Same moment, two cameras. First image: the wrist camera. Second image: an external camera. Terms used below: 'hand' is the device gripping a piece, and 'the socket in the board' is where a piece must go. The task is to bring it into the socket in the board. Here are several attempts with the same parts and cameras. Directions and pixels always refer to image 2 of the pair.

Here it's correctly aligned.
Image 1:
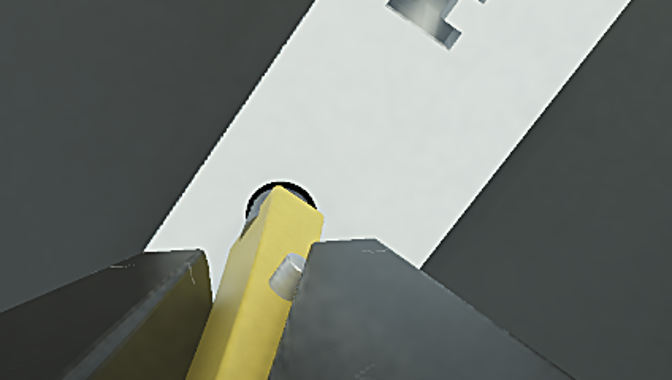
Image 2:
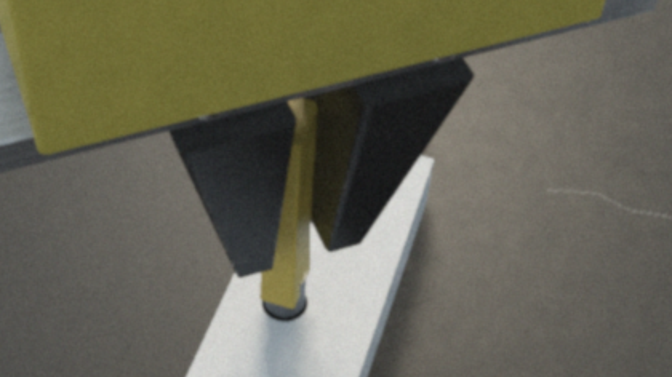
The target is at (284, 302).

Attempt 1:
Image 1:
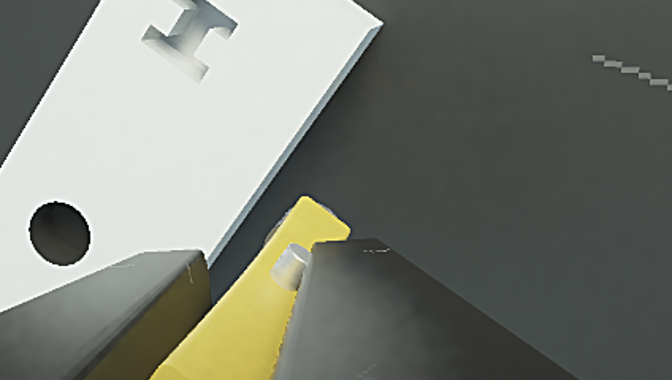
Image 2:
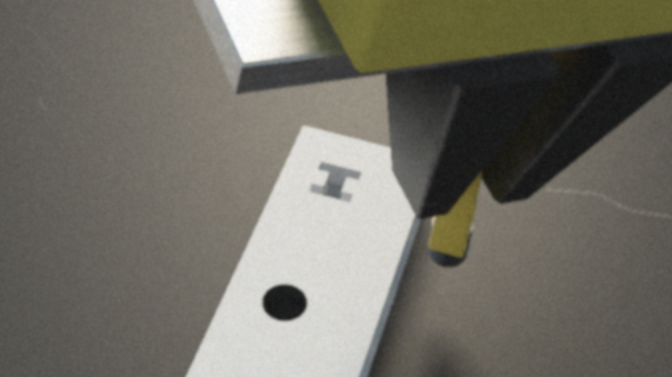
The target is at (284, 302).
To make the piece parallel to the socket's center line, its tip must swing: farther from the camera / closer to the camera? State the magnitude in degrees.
Farther, 2.4°
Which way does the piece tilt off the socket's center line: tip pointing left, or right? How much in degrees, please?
Left, 0.4°
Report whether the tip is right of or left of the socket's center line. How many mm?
Right, 29.5 mm
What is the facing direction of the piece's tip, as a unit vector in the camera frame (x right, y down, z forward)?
[-0.02, 0.72, 0.70]

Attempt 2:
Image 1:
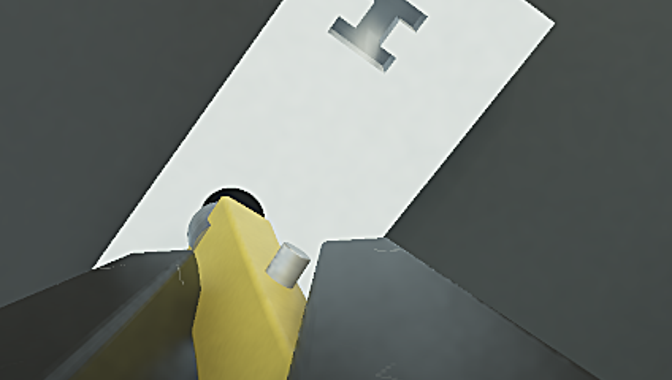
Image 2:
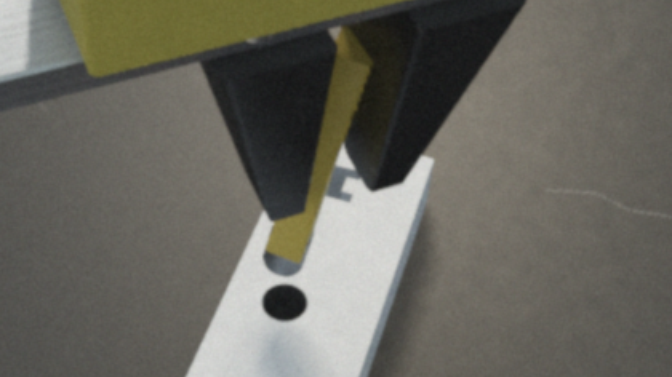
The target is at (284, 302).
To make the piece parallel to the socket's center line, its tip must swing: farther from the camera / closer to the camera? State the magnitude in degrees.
Farther, 9.2°
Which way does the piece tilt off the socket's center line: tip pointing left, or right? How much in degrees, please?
Left, 13.0°
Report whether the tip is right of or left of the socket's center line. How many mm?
Left, 0.7 mm
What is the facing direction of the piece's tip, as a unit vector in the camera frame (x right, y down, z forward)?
[-0.24, 0.77, 0.59]

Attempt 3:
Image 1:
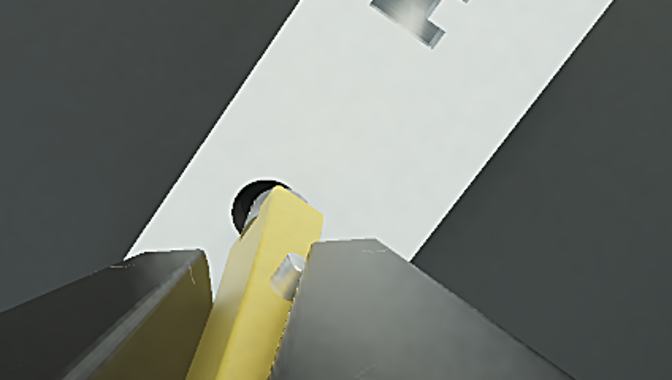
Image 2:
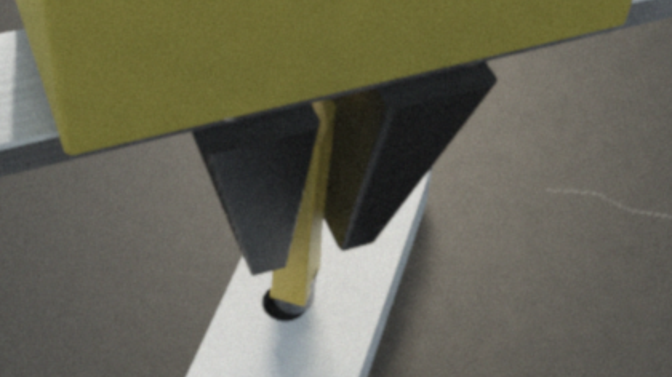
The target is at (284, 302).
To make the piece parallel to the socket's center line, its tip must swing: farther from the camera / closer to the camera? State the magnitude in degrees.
Closer, 0.8°
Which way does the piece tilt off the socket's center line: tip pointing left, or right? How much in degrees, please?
Left, 1.3°
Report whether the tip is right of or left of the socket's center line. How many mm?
Right, 1.7 mm
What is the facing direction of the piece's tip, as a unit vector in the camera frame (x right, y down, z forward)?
[-0.03, 0.68, 0.73]
